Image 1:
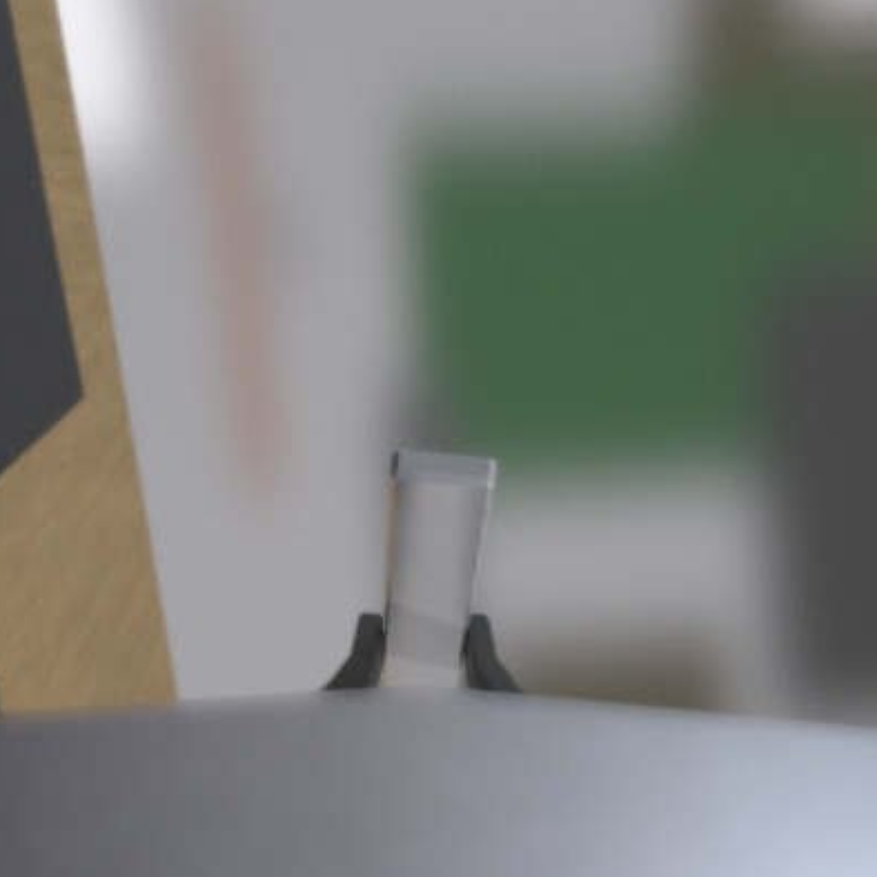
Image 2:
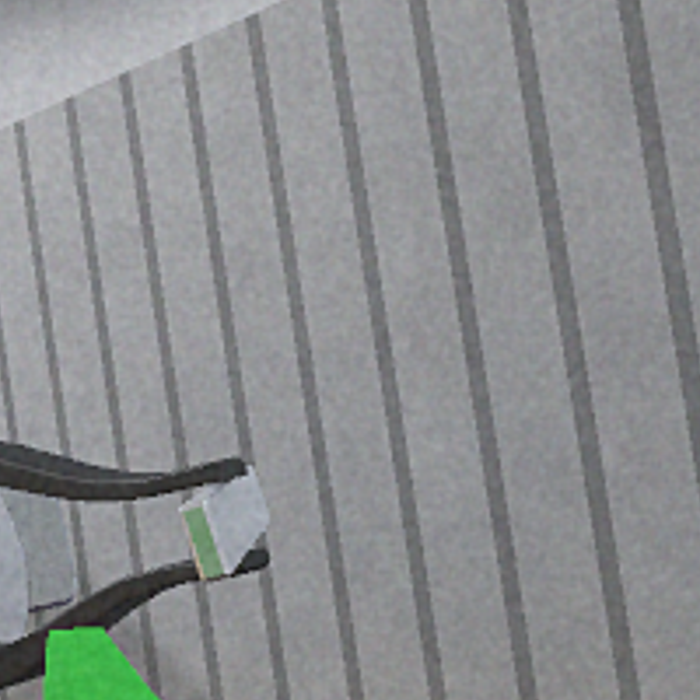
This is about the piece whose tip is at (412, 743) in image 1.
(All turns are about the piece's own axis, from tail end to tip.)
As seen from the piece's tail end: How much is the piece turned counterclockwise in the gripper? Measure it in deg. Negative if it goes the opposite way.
-4
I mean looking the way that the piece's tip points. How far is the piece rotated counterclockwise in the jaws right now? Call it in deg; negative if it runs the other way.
-4
